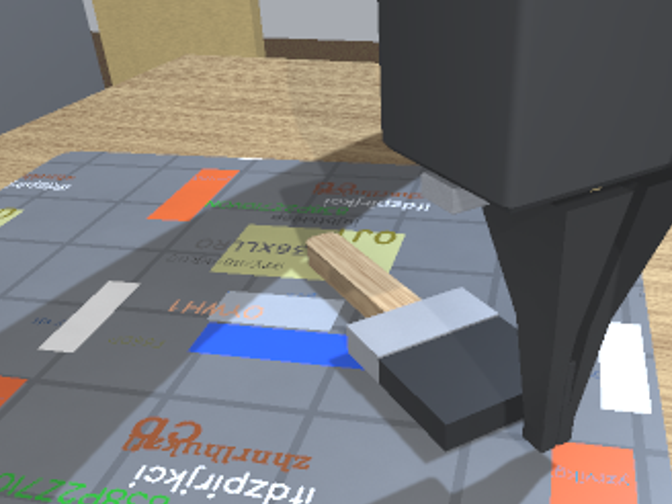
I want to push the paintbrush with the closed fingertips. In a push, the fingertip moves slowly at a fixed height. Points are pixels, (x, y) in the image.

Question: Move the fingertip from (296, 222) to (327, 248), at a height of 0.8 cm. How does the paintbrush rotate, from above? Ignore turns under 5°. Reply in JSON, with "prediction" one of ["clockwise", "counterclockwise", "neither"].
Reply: {"prediction": "neither"}
